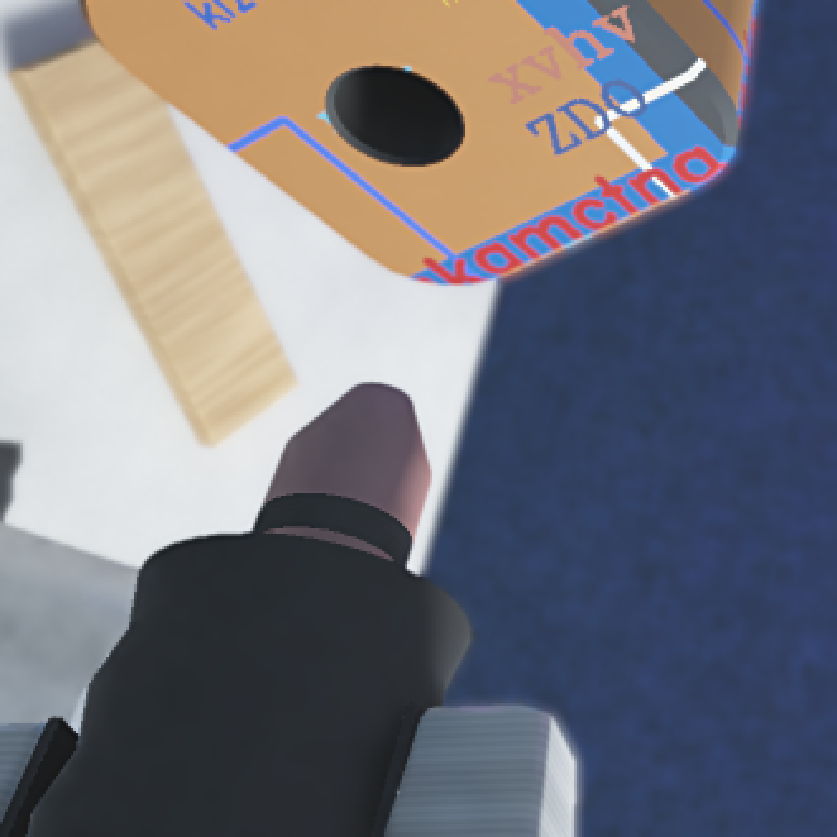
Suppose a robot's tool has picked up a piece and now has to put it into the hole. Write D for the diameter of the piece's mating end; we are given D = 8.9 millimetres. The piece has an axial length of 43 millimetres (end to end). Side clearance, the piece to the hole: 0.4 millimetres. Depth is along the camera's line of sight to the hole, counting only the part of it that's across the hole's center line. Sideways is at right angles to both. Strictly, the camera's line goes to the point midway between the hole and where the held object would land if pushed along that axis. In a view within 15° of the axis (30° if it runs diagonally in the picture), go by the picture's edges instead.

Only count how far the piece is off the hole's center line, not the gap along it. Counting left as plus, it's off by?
-5.6 mm
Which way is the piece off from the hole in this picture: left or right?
right
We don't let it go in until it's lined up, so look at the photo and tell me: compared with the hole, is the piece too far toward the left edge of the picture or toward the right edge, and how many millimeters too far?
Toward the right edge, 5.6 mm
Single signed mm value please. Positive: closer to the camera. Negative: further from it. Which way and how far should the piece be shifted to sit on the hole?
-4.5
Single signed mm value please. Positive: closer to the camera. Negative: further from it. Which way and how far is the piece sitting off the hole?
4.5
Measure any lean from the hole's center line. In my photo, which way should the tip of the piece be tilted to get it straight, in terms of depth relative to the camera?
Away from the camera
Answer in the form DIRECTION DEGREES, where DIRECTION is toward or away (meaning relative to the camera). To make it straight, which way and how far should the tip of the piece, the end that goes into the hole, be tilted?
away 2
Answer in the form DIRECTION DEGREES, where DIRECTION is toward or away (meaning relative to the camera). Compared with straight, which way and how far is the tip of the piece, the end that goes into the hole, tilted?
toward 2
